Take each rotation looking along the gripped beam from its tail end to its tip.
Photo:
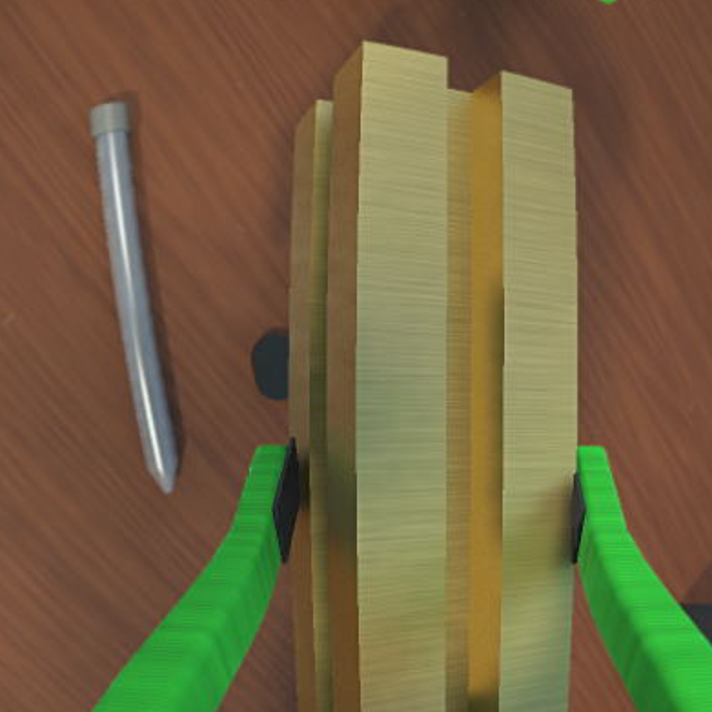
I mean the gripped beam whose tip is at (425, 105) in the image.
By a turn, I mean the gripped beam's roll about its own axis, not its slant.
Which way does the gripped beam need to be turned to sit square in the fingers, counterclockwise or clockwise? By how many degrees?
Counterclockwise, 26°
